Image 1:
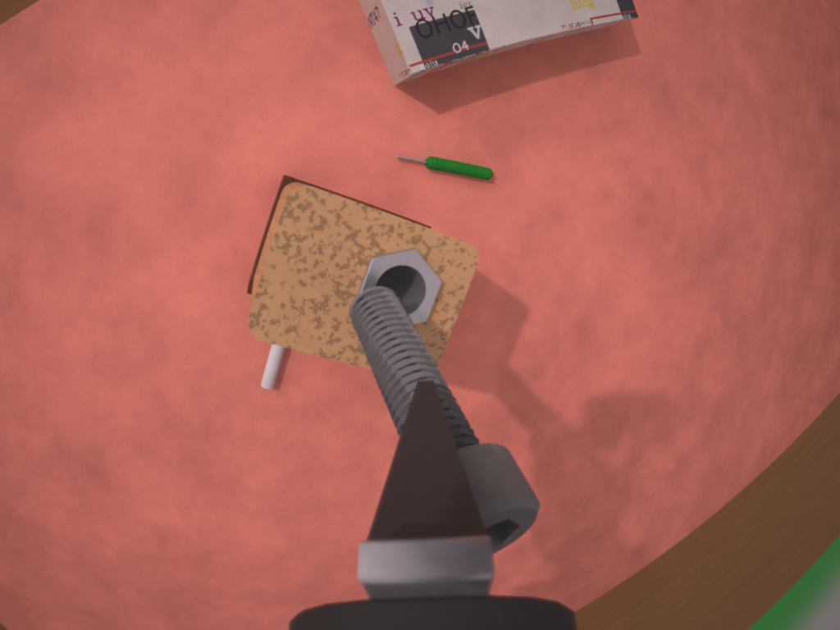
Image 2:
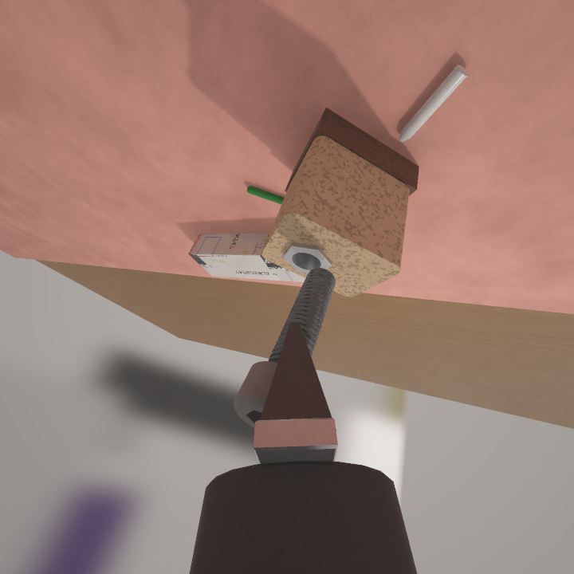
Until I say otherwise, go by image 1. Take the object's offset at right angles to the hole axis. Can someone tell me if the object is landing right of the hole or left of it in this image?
It's landing left of it.
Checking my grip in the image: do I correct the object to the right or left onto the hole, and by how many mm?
Right, 13.4 mm
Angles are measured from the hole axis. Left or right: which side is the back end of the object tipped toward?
Right
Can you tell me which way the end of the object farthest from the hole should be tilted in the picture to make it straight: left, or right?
Left
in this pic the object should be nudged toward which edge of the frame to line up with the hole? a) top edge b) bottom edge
a
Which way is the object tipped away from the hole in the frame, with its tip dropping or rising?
rising
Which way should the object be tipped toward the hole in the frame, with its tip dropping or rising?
dropping
